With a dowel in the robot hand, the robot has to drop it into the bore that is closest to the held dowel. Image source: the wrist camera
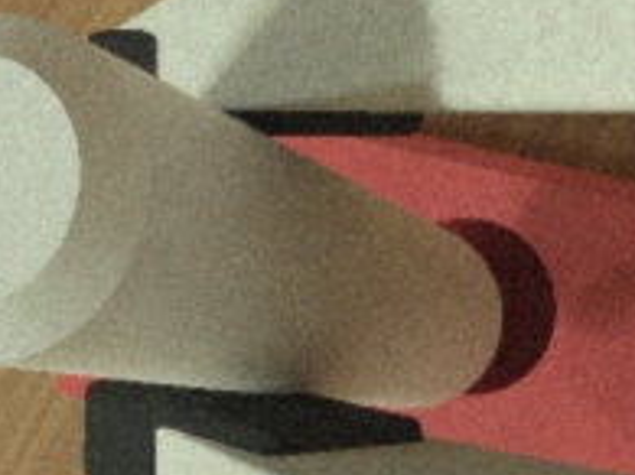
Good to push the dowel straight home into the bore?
No. Tilt the dowel's rear end 4° down in the image and 8° farther from the camera, pivoting on its leading end. Shift the dowel 0.8 mm up in the image. Then slide it straight in.
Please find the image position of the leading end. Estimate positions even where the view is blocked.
(413, 316)
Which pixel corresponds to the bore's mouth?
(467, 305)
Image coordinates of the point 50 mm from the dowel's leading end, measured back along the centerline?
(182, 246)
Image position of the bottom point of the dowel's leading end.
(414, 382)
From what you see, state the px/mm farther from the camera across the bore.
12.0
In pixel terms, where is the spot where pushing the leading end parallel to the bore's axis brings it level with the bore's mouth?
(464, 315)
